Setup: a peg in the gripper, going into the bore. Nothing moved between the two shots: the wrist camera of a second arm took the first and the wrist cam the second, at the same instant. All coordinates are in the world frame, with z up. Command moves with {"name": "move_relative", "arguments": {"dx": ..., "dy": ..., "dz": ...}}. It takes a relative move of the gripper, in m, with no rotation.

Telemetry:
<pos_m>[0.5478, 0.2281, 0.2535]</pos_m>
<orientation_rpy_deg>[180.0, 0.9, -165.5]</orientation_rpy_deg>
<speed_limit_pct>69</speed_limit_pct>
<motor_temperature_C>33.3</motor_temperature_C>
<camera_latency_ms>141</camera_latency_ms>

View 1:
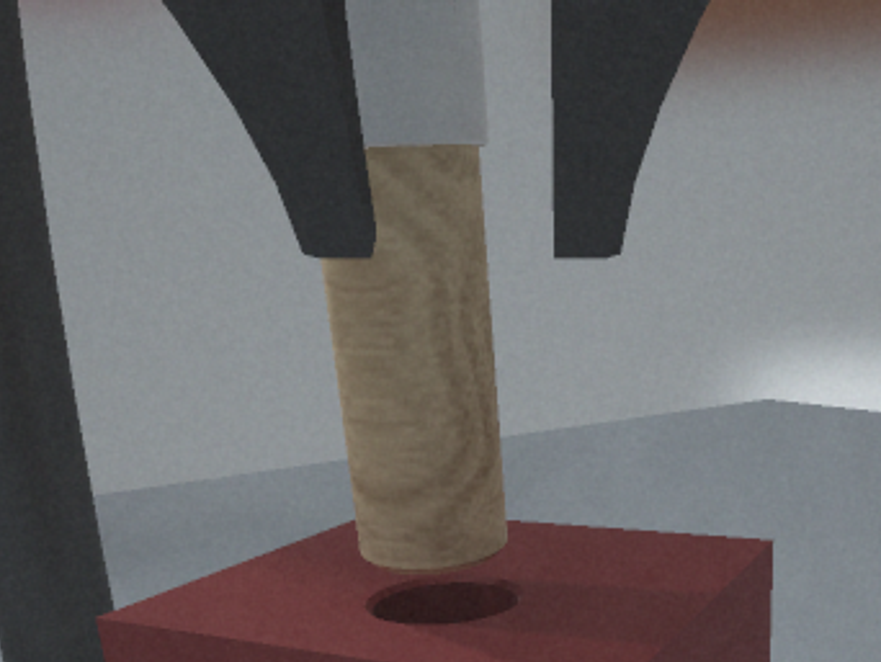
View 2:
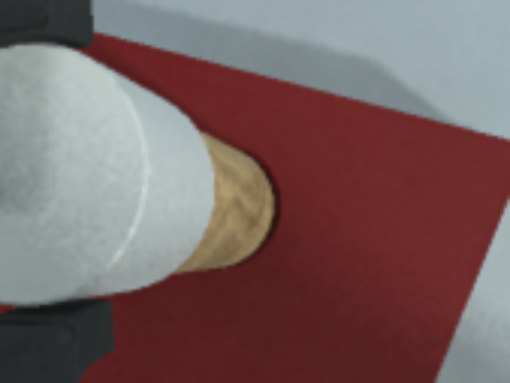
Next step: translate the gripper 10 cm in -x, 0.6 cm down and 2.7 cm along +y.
{"name": "move_relative", "arguments": {"dx": -0.1000, "dy": 0.0270, "dz": -0.0060}}
